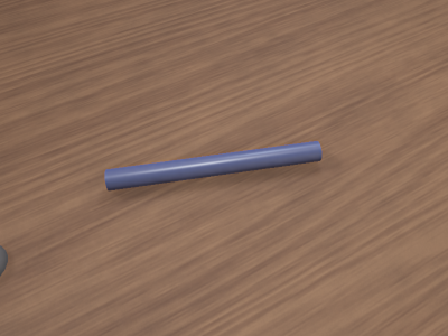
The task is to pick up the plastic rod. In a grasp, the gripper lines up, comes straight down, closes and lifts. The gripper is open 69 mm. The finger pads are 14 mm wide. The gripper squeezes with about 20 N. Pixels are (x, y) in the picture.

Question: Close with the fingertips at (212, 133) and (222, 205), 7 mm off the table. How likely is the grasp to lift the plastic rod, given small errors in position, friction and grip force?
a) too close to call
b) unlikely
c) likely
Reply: c
